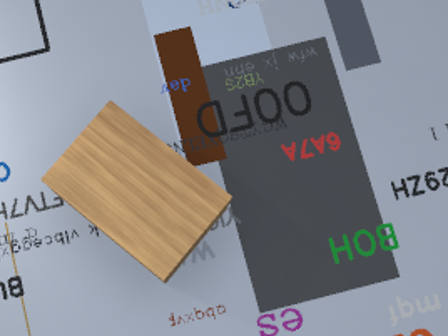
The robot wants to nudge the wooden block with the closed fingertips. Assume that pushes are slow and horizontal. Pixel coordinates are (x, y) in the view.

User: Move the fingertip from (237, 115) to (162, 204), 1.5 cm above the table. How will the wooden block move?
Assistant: It slides, and turns clockwise by about 40° (seen from above).
